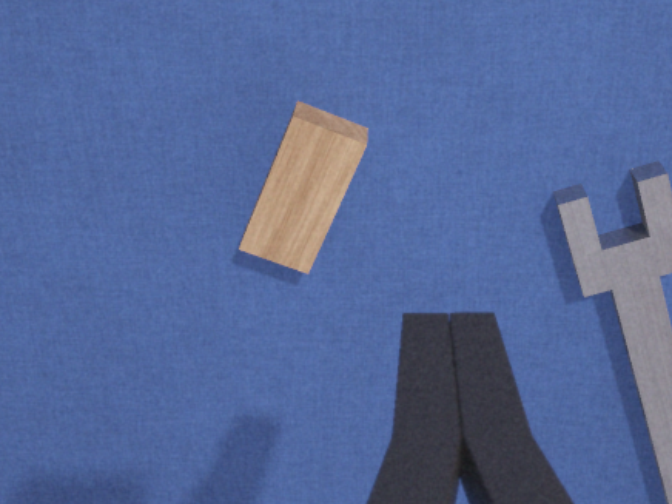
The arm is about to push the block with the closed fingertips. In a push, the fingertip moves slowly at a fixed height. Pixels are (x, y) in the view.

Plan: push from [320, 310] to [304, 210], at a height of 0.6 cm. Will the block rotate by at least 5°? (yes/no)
no
